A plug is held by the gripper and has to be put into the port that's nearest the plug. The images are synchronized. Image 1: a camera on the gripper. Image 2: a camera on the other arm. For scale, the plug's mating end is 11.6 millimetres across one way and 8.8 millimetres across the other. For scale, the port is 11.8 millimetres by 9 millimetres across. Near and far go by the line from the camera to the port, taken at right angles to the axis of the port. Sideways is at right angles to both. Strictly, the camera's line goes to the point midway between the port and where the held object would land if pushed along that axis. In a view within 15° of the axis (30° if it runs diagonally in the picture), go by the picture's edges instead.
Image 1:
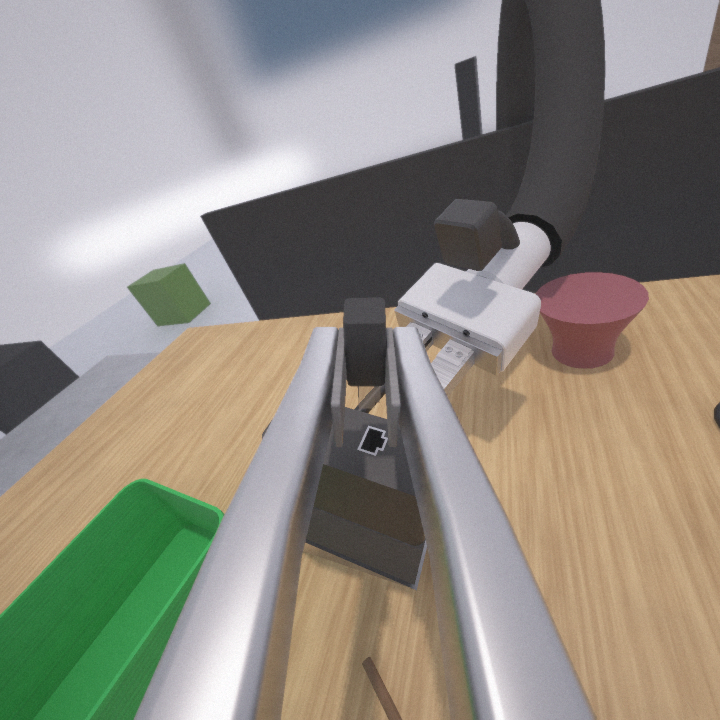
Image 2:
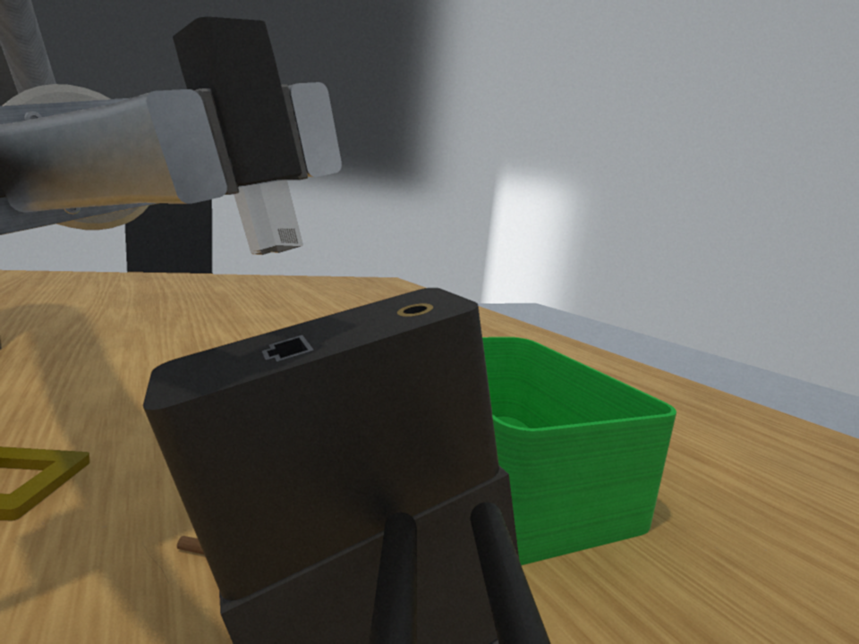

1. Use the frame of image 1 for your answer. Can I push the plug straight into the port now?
Not yet. Turn the plug 21° clockwise, as seen from its back end. Move the plug 1.5 mm right and 4.1 mm to the near side. Then push it straight in.

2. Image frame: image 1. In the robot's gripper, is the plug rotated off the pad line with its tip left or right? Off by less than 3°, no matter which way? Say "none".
none

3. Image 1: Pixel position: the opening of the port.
(371, 440)

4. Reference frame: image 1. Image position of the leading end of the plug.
(366, 398)

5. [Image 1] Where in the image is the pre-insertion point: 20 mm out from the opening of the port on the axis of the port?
(371, 413)

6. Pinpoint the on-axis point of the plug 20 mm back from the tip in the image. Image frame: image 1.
(365, 363)

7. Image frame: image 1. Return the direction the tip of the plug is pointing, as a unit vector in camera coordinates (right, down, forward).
[0.02, 0.74, 0.67]

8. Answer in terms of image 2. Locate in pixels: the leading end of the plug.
(277, 248)

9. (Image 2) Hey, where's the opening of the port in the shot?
(290, 347)

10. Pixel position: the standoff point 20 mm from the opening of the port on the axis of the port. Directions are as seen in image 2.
(269, 271)

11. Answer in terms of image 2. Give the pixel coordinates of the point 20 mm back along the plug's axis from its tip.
(253, 158)

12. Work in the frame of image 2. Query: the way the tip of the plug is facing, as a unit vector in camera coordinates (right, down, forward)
[0.15, 0.92, 0.35]

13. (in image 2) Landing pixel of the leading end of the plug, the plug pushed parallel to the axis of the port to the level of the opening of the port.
(304, 347)

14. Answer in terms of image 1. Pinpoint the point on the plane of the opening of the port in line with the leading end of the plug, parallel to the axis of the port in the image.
(368, 432)

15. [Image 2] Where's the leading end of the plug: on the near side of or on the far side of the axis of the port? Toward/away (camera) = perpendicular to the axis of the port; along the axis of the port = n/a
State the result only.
Near side

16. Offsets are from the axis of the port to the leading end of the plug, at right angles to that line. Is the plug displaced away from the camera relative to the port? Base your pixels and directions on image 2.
No
